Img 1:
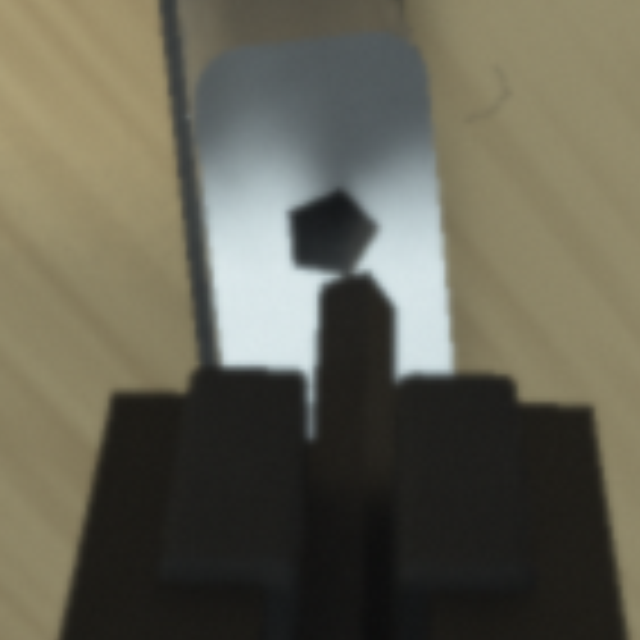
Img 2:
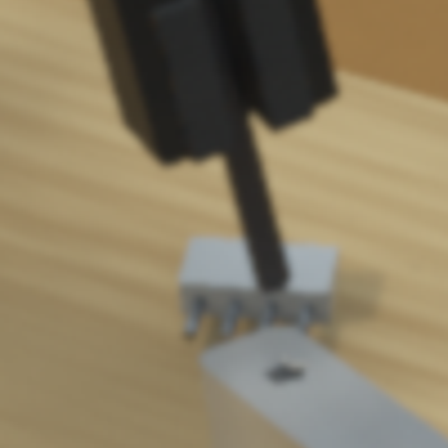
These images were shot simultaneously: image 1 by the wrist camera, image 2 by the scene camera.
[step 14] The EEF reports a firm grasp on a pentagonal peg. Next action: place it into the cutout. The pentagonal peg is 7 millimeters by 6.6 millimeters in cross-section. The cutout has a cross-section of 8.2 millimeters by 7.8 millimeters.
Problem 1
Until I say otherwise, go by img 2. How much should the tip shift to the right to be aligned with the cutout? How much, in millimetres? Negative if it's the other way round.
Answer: -0.2

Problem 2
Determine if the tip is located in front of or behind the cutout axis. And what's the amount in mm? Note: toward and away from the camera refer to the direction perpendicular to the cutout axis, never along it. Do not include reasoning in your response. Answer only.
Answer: Behind, 0.1 mm

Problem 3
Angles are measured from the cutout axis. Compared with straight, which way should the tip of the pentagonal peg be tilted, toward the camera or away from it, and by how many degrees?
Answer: Toward the camera, 4.4°

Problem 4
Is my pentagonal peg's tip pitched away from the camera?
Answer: Yes.

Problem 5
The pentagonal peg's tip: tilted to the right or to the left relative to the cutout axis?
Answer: Right

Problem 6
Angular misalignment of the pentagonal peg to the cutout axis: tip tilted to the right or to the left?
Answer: Right
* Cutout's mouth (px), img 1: (331, 234)
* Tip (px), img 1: (354, 308)
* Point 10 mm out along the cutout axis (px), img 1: (342, 273)
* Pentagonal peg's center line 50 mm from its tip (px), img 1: (344, 607)
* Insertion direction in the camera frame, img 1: [-0.12, -0.31, 0.94]
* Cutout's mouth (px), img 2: (286, 372)
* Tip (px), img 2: (274, 284)
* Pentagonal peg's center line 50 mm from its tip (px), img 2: (209, 38)
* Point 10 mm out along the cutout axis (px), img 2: (279, 324)
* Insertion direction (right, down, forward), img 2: [0.12, 0.86, 0.49]
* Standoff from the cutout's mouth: 18.2 mm
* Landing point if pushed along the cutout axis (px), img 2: (287, 371)
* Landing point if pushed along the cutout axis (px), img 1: (333, 234)

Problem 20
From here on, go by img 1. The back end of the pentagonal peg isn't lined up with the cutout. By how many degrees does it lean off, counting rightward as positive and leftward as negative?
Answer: -7.0°

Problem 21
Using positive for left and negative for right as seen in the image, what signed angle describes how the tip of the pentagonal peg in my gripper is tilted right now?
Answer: -7.0°
